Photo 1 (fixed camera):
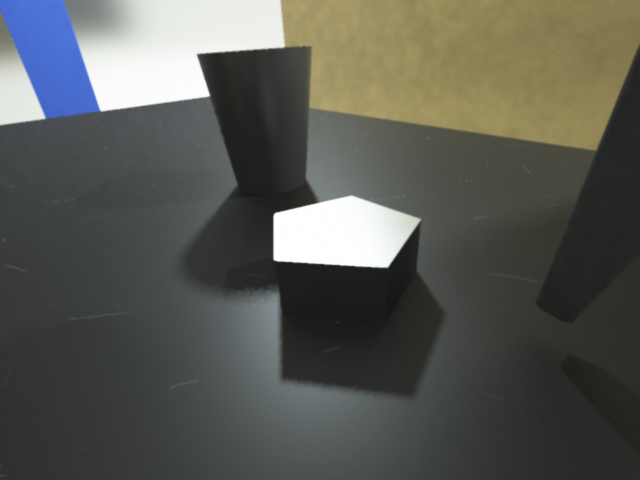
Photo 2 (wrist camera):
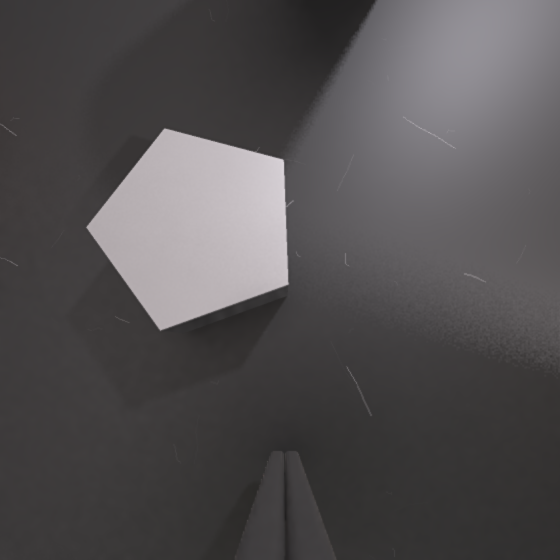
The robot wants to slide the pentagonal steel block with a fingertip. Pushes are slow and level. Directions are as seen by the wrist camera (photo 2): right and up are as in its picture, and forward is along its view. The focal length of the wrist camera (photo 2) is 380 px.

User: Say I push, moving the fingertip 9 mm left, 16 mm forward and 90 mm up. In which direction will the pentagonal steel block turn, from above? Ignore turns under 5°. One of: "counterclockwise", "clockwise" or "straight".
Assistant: counterclockwise
